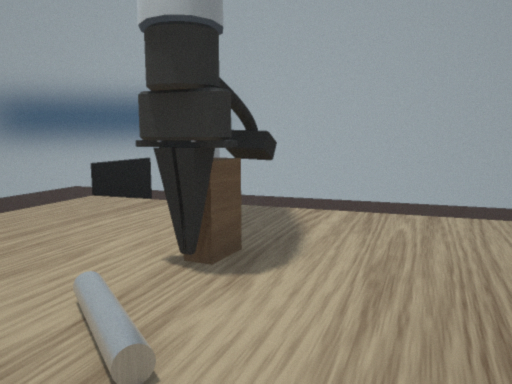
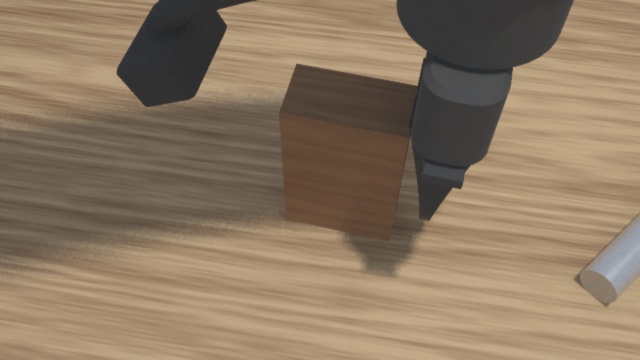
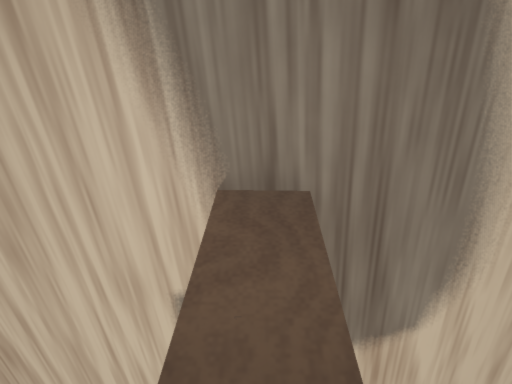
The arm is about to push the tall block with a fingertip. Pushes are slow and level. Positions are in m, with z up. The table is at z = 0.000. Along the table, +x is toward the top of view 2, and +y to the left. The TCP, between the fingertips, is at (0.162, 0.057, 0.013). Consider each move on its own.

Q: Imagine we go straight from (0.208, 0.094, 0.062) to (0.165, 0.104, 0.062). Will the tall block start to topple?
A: Yes.

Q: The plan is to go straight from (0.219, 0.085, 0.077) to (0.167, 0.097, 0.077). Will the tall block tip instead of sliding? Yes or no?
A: Yes

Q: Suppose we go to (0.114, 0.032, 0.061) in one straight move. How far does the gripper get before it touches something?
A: All the way

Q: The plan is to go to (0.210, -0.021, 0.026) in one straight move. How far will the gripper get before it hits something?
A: All the way
